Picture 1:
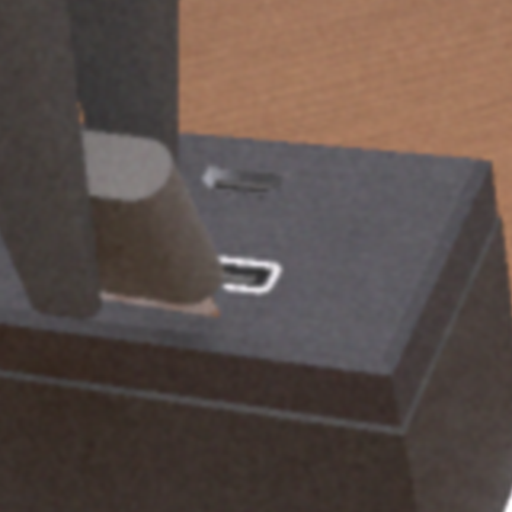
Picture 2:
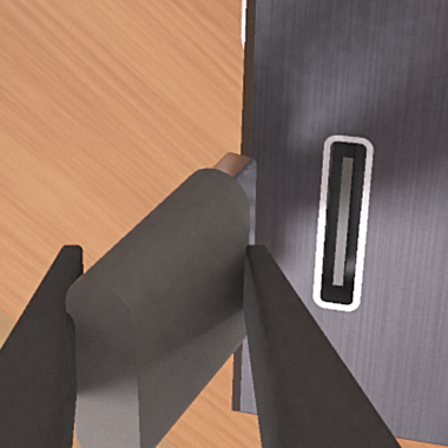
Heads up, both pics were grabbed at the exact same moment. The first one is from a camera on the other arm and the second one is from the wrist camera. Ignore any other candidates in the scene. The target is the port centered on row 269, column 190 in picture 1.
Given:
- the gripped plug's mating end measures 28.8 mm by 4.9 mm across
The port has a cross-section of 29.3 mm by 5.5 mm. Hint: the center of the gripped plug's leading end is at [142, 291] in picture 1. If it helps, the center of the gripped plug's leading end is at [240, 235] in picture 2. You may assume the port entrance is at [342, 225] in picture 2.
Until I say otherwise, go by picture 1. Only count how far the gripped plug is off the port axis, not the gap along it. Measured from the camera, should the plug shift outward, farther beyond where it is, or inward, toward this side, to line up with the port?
Outward

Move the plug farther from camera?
Yes

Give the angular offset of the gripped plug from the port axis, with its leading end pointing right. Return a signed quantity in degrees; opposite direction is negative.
7

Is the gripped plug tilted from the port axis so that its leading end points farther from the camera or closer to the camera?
Farther

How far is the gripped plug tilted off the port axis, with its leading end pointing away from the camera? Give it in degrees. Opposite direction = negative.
17
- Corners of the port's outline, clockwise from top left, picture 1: [119, 249], [276, 267], [264, 289], [106, 270]
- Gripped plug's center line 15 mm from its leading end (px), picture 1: [115, 242]
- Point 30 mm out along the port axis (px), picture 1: [152, 124]
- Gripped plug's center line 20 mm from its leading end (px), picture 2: [173, 307]
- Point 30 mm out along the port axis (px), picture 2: [319, 341]
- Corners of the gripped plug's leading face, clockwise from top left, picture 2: [227, 149], [257, 158], [253, 316], [225, 306]
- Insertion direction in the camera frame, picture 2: [0.25, -0.42, 0.87]
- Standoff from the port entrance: 8 mm
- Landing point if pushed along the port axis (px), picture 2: [249, 210]
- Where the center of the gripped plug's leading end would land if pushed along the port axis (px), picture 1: [153, 326]
